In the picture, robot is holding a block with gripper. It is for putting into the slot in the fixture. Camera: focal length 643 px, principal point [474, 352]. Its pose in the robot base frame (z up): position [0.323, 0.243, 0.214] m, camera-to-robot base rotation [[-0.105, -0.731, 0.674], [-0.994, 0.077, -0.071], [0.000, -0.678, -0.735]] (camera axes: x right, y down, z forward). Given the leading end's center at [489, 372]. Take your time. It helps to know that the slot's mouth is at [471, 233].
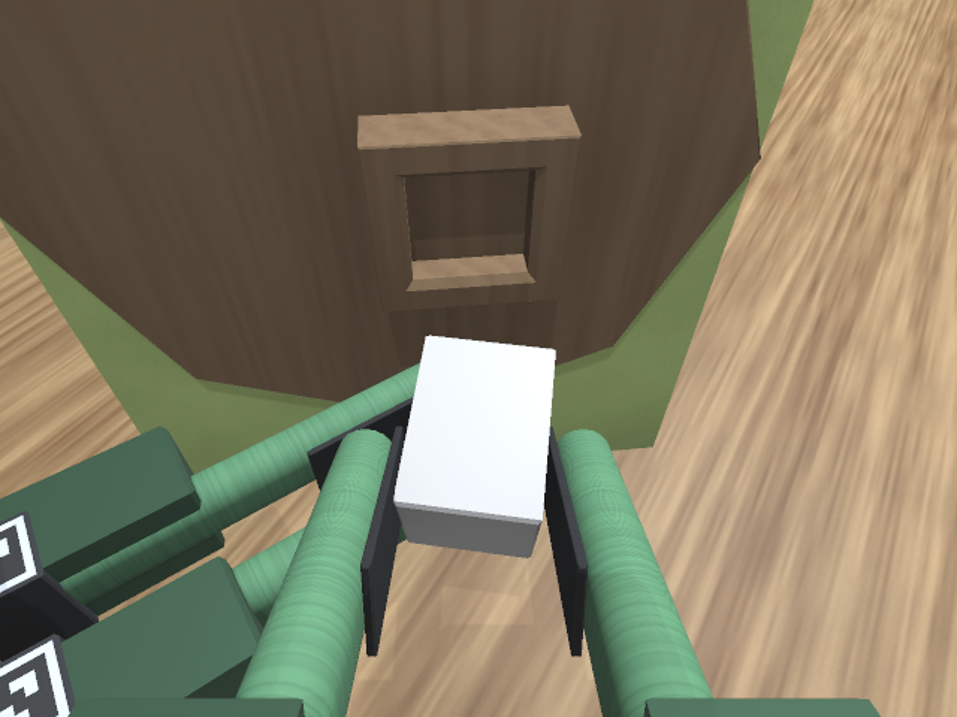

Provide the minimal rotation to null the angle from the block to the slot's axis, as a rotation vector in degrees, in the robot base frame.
[0, 12, 14]
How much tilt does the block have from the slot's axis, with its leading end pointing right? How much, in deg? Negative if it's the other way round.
+14.9
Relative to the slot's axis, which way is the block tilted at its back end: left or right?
left
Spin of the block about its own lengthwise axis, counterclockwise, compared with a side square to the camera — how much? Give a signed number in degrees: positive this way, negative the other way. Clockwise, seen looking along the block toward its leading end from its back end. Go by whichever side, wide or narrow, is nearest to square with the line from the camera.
+2.7
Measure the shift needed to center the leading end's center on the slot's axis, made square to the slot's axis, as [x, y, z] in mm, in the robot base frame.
[0.0, 0.9, 14.9]
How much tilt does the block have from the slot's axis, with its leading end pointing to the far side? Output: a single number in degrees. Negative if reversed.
-10.5
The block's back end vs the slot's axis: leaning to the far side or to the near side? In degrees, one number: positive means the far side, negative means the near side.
+10.5
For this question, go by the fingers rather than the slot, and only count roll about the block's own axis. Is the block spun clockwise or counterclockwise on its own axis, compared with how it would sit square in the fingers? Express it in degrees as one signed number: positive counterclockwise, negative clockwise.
+0.1
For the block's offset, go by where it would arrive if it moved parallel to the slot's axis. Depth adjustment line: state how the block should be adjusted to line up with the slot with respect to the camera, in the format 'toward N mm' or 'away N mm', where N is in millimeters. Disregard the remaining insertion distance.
toward 14.9 mm
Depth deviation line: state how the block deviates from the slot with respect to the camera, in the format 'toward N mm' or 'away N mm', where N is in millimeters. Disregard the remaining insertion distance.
away 14.9 mm
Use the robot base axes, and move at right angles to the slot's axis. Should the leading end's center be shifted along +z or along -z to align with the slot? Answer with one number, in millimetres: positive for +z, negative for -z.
+14.9
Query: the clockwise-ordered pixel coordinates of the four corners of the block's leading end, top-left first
[430, 335], [552, 349], [541, 403], [436, 391]
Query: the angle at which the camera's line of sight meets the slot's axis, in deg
37.3
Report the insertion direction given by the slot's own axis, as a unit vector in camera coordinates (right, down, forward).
[-0.10, -0.73, 0.67]
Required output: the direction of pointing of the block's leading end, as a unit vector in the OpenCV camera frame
[0.13, -0.85, 0.51]
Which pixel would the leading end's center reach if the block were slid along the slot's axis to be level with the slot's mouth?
[475, 282]
